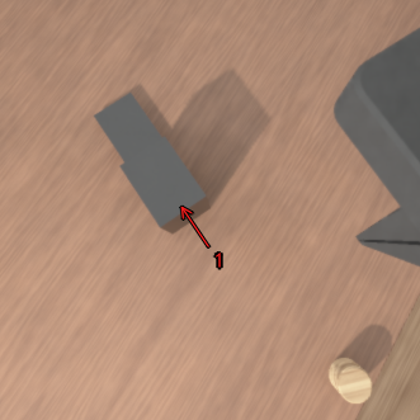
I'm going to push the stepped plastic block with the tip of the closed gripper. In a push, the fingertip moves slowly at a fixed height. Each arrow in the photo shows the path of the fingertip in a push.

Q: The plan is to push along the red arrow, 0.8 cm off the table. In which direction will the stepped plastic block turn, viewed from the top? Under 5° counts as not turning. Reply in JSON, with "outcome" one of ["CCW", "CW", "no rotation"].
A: {"outcome": "no rotation"}

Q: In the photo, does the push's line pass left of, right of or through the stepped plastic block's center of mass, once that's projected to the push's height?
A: Through it

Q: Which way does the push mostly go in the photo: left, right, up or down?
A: up

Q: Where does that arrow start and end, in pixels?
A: From [208, 246] to [181, 207]
